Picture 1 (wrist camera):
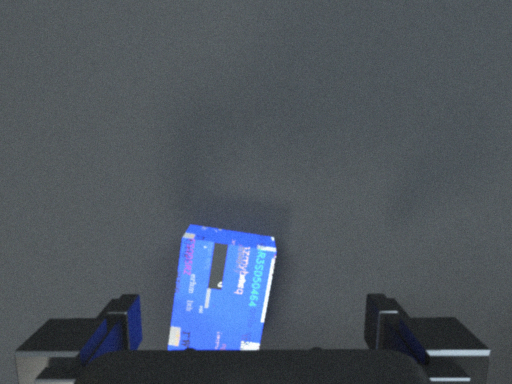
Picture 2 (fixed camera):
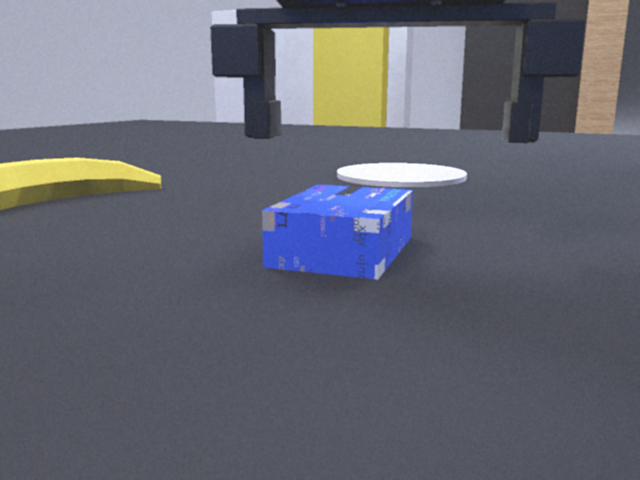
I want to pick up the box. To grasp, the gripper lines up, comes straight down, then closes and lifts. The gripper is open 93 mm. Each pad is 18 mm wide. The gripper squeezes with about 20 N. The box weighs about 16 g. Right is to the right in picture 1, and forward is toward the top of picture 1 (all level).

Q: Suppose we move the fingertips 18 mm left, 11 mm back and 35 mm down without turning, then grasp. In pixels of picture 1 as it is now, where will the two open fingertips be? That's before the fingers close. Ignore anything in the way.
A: [128, 301] and [307, 301]

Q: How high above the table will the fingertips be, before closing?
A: 11 mm

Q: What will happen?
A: It's held firmly, and lifts cleanly.
